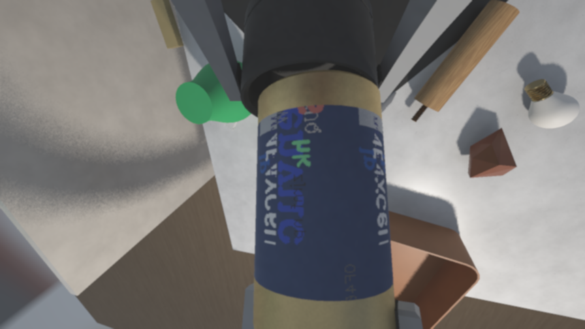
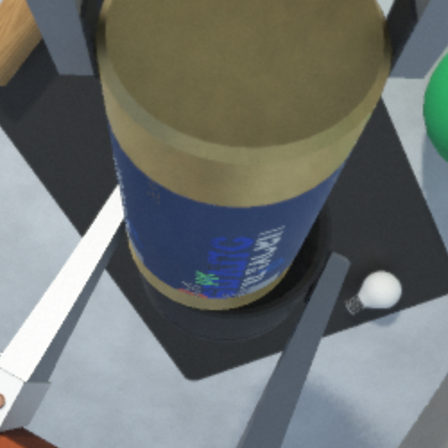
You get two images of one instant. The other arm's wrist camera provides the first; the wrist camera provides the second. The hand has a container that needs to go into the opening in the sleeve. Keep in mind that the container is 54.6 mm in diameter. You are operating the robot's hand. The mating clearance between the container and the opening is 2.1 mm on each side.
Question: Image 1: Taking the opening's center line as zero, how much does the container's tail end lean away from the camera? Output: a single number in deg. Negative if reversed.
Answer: 2.6
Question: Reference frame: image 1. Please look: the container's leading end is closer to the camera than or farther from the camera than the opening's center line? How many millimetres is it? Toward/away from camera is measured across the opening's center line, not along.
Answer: 6 mm closer
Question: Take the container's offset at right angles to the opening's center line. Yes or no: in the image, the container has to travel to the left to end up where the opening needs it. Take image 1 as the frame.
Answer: Yes
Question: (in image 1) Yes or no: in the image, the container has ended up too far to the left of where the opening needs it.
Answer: No
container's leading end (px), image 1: (317, 101)
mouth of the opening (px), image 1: (307, 103)
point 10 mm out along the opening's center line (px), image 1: (308, 122)
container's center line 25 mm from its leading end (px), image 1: (318, 153)
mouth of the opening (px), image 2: (231, 220)
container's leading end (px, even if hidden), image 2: (212, 230)
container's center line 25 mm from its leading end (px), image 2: (217, 195)
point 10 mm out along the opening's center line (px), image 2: (234, 209)
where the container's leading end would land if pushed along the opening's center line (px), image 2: (211, 232)
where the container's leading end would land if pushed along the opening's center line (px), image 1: (317, 97)
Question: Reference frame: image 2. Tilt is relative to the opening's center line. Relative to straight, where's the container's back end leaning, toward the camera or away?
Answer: It's leaning away from the camera.
